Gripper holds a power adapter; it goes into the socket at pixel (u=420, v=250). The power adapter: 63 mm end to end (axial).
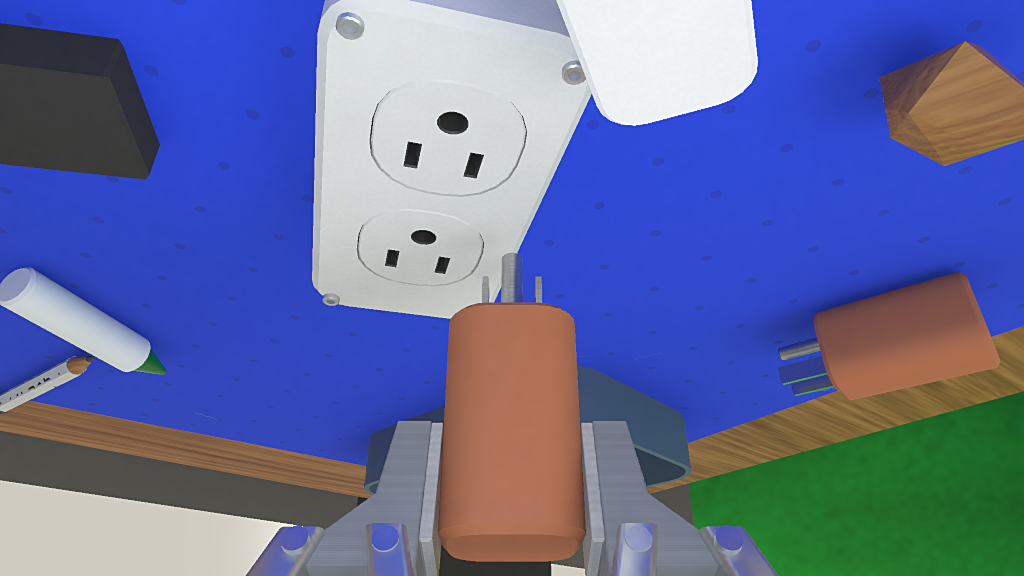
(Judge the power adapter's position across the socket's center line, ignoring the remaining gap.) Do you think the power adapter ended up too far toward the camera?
Yes

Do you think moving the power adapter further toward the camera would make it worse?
Yes

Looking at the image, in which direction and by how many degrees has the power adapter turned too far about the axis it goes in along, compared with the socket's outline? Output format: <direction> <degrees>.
counterclockwise 14

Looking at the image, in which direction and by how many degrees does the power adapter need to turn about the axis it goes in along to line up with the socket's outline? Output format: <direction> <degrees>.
clockwise 14

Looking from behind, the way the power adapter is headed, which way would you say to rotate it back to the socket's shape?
Clockwise.

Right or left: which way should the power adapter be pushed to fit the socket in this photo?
It should be pushed to the left.

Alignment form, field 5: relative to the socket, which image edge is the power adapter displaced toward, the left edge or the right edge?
Right edge
